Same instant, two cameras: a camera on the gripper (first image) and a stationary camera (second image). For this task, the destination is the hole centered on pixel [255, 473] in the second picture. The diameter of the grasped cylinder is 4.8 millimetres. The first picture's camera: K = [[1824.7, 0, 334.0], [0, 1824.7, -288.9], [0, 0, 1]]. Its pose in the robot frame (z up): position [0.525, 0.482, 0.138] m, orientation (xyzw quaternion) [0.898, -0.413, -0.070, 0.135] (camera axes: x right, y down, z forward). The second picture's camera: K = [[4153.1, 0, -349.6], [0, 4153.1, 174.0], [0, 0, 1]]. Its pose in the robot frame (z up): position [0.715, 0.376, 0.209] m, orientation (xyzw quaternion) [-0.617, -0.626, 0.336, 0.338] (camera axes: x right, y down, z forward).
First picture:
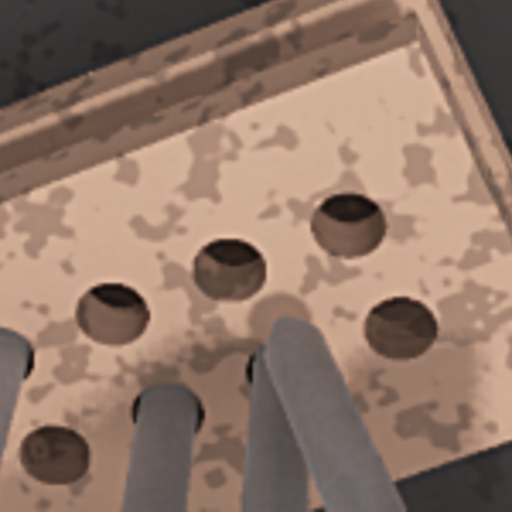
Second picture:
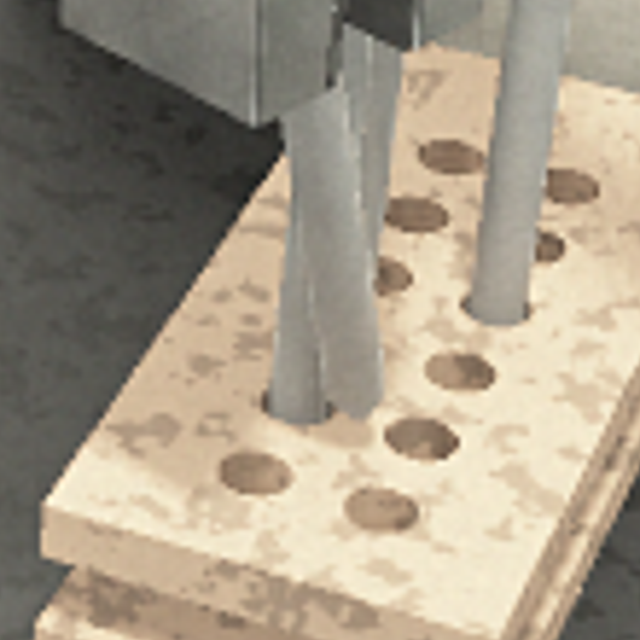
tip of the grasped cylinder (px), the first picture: (284, 326)
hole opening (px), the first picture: (400, 328)
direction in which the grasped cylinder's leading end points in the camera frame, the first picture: [-0.29, -0.28, 0.92]
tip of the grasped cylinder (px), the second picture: (360, 412)
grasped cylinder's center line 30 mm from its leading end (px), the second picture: (317, 140)
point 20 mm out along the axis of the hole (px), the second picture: (279, 257)
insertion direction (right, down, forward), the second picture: [-0.01, 0.84, 0.55]
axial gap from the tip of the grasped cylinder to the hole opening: 3.0 mm
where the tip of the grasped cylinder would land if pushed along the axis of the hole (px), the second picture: (356, 443)
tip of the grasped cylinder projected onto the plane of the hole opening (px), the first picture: (286, 302)

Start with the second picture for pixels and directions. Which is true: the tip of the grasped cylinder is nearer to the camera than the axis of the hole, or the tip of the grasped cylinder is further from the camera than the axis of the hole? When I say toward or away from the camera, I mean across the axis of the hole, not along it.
further

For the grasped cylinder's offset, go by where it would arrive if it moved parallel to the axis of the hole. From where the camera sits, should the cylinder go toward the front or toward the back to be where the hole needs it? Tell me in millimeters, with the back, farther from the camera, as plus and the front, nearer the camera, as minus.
-5.5 mm

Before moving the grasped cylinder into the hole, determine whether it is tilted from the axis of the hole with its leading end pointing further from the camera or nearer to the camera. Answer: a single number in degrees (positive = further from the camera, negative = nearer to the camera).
+14

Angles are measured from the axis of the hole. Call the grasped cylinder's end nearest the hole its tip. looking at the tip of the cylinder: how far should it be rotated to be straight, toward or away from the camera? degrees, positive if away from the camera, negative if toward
-14°

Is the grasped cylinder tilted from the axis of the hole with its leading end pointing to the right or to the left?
right

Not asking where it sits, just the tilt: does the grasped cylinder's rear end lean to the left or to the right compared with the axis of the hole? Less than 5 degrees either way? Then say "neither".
left

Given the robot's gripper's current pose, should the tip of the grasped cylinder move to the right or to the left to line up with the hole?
left

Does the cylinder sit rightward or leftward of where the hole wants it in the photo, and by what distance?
Rightward, 7.4 mm
